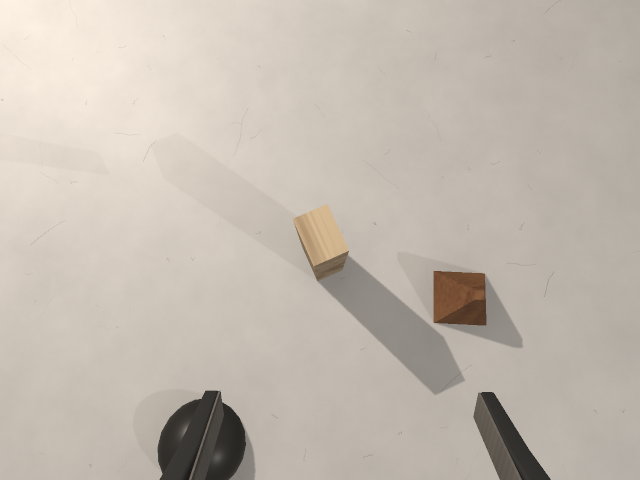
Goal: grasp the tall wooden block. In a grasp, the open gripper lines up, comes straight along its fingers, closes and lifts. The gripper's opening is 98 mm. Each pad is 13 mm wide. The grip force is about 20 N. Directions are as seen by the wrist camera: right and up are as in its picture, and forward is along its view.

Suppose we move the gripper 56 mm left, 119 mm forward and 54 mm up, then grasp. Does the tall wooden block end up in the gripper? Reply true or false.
false

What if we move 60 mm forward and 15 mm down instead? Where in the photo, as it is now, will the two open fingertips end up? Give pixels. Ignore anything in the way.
(250, 383) and (430, 385)

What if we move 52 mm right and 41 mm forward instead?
(347, 368) and (546, 369)

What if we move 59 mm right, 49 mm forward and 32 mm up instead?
(360, 300) and (552, 300)
